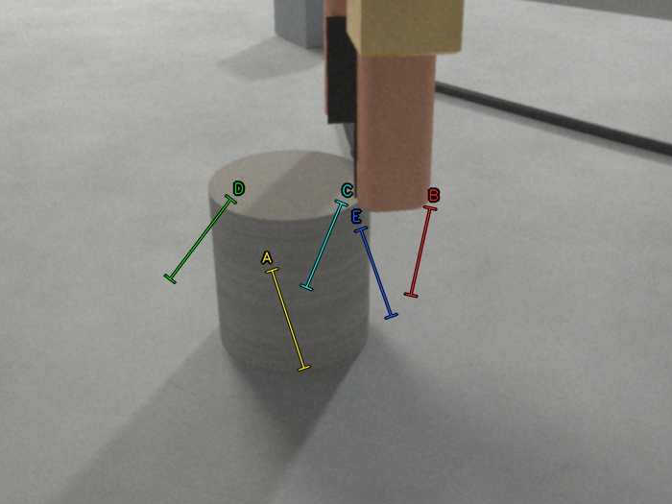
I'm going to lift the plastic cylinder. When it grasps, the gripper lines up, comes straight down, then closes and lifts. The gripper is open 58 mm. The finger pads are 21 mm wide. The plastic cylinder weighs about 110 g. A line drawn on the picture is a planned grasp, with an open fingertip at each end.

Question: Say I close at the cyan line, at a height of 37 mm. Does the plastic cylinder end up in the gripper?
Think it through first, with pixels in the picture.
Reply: Open fingertips: (306, 287) and (341, 203)
Way in: clear.
The fingers overlap it by 21 mm from their tips.
Width at the pads: 52 mm
Once gripped, the pads press on it about 5° from head-on.
Weight: about 110 g
Center of mass: (292, 259), 11 mm horizontally from the middle of where it's gripped
The pads can hold that.
Answer: Yes.
